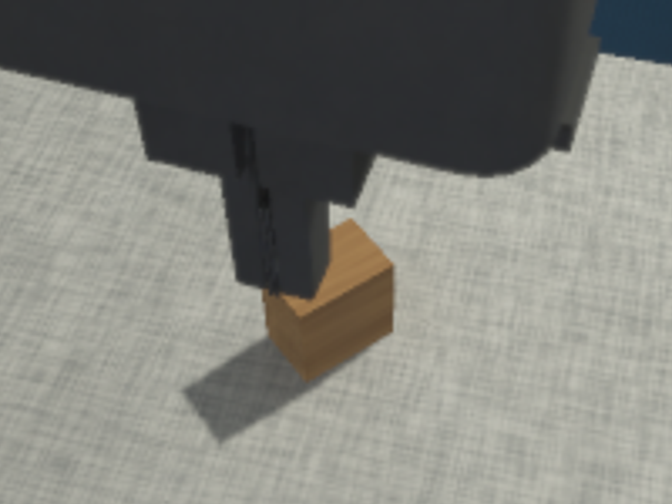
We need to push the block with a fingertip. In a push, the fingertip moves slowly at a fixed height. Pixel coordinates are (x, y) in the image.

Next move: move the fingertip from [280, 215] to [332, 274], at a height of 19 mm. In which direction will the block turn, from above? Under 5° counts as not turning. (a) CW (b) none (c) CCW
a
